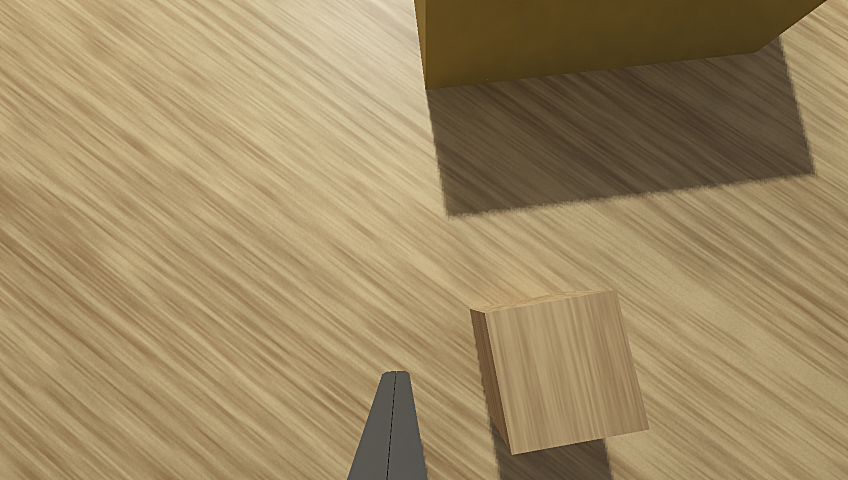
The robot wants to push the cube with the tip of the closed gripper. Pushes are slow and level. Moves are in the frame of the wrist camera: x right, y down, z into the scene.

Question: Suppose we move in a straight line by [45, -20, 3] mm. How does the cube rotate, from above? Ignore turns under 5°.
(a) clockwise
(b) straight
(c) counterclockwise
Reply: a

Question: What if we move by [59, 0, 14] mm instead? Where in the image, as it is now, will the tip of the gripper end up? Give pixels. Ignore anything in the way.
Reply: [564, 361]

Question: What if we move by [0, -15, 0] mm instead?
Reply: [396, 328]

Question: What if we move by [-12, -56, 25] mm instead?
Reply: [370, 205]
